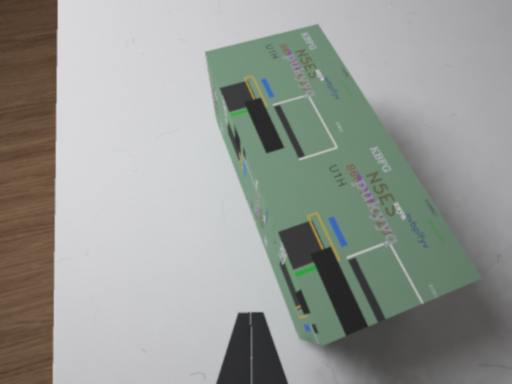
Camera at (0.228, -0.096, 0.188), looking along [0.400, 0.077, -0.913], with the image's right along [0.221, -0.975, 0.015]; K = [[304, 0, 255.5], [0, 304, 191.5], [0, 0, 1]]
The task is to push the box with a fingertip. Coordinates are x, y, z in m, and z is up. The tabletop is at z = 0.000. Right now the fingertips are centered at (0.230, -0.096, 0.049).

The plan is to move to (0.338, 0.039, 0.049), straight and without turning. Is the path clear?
Yes

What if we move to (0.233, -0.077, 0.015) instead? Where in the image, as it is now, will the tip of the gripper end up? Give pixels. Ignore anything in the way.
(217, 308)

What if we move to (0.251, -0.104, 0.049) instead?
(280, 278)

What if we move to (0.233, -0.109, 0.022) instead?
(277, 323)
